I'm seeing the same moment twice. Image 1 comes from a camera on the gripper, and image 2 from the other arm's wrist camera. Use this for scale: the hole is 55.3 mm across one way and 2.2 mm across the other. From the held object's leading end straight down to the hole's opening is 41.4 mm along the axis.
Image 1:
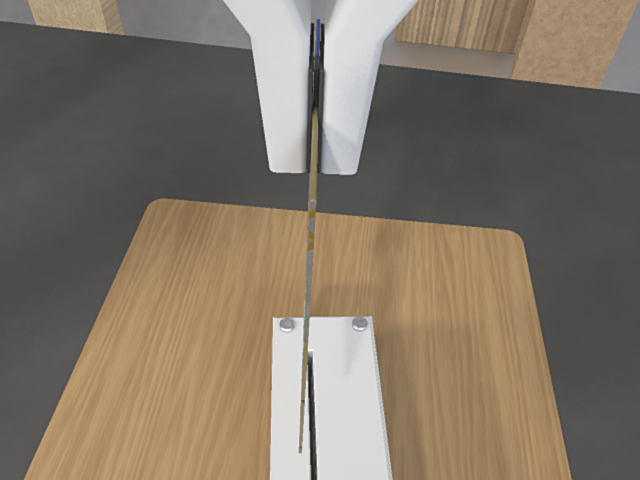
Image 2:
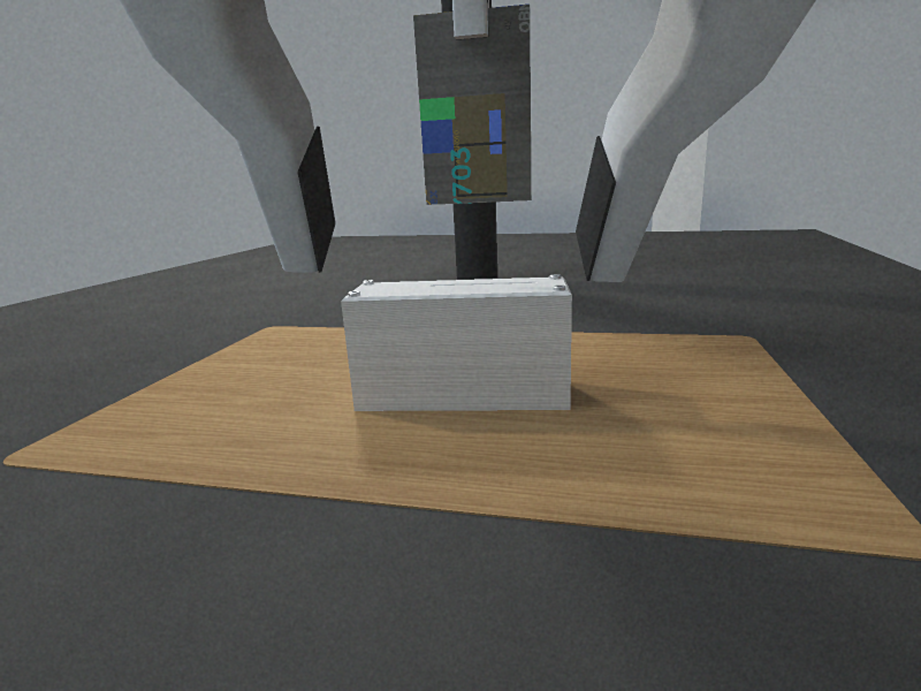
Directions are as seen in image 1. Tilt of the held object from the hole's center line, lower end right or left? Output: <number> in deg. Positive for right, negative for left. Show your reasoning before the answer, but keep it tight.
Lower end at [303, 359]
50 mm back along its center line: [309, 237]
If it were straight, that would be at [305, 237]
The difference has a component of 3.5 px right
At about 4.62 px/mm, that's 3.5 / 4.62 = 0.8 mm
Its top leans asin(0.8 / 50) = 1° that way, so its lower end points left
=> -1
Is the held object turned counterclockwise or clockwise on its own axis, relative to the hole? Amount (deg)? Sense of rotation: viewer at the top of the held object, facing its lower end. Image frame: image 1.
Clockwise, 3 deg
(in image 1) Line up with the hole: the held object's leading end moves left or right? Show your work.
Lower end at [303, 359], hole at [312, 420]
Gap along the axis ≈ 41.4 mm
Pushed straight in, it lands at [302, 423]
Its miss has a component of 9.7 px left
Scale that way ≈ 2.96 px/mm
Offset = 9.7 / 2.96 = 3.3 mm
=> Right
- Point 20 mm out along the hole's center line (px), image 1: [313, 392]
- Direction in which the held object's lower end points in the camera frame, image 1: [-0.05, 0.68, 0.73]
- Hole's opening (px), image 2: [483, 283]
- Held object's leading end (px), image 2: [478, 202]
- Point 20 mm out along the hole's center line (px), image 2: [481, 245]
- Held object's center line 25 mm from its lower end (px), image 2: [476, 150]
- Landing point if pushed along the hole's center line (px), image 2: [481, 282]
